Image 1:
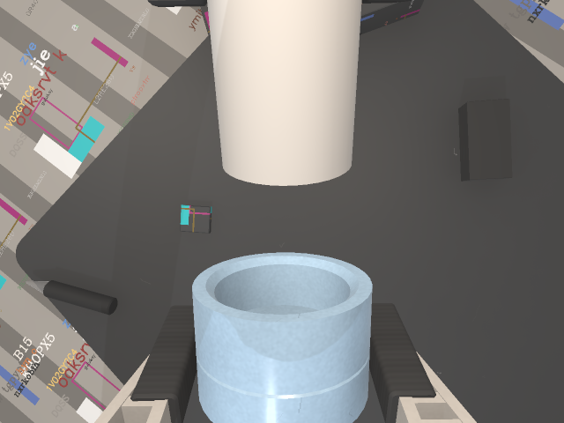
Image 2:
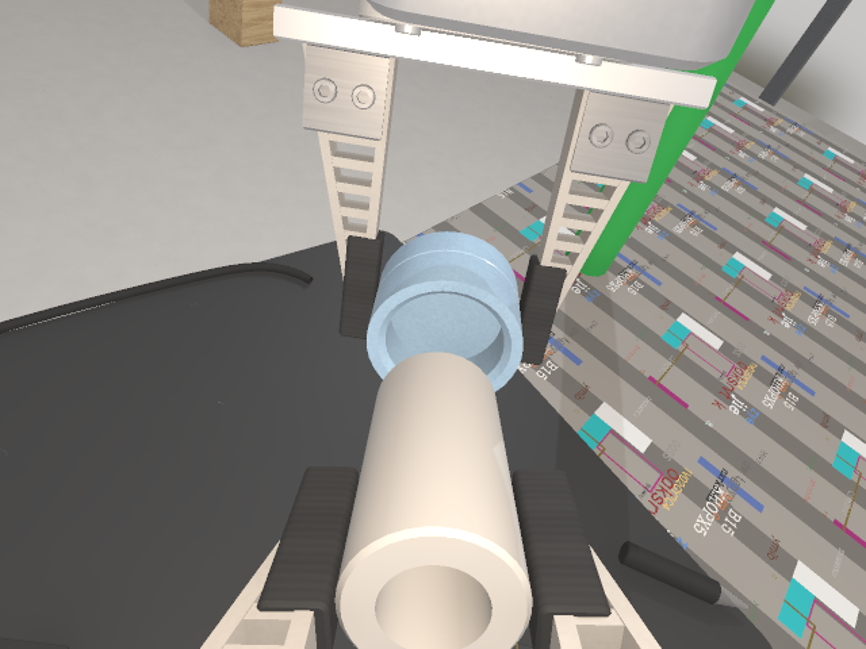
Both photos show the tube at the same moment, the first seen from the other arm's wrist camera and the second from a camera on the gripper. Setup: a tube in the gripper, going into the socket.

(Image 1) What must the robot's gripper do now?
Tilt the tube's back end 15° further from the camera, pivoting on its tip. Move the tube 4.4 mm further from the camera. Then guide it straight in.
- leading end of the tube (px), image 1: (286, 161)
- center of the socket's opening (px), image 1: (282, 279)
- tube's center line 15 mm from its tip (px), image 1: (285, 74)
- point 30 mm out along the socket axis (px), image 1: (280, 131)
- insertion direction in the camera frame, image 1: [0.01, 0.98, 0.20]
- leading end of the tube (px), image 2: (436, 406)
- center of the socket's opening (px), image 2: (444, 347)
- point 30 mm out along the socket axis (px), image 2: (437, 443)
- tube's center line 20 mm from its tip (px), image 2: (435, 467)
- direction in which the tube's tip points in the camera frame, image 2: [0.01, -0.36, 0.93]
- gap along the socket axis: 24.6 mm
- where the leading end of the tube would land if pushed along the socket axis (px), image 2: (442, 332)
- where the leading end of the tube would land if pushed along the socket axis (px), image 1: (287, 287)
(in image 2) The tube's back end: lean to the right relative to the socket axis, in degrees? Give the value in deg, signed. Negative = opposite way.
2
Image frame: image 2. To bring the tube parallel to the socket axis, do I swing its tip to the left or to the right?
right
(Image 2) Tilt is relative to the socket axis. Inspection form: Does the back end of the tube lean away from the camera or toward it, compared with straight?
The back end leans 14° toward the camera.
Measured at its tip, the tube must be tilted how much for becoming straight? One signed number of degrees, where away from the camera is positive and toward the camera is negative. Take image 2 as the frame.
-14°
